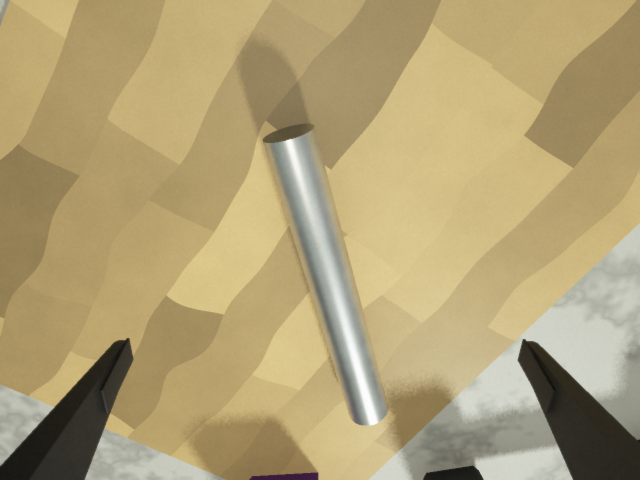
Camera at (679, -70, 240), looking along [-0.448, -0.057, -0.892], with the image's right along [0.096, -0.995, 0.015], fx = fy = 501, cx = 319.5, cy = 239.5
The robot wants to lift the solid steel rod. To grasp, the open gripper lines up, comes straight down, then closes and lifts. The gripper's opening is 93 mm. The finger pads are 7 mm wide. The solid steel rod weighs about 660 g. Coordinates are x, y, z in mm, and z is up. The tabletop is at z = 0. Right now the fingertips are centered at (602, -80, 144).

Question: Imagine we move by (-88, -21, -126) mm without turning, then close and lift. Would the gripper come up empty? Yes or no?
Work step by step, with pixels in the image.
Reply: Open fingertips: (257, 329) and (427, 329)
Their height above the table: 18 mm
Way in: clear.
The fingers overlap it by 7 mm from their tips.
They meet a corner or a slope.
That's too steep for friction to hold.
Answer: Yes

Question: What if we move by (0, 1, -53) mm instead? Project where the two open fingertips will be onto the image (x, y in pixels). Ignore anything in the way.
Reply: (181, 245) and (459, 246)
